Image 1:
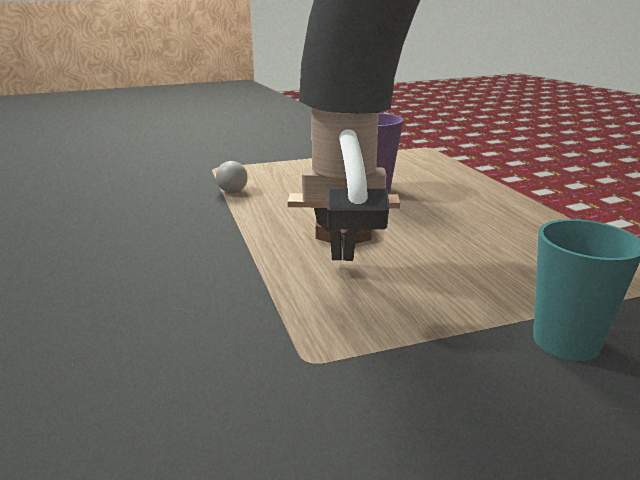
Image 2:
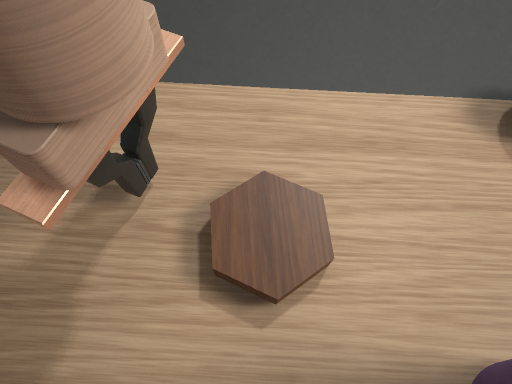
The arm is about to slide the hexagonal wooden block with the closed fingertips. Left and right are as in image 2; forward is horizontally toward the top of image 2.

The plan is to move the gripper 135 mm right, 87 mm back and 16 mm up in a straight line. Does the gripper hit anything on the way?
Yes.
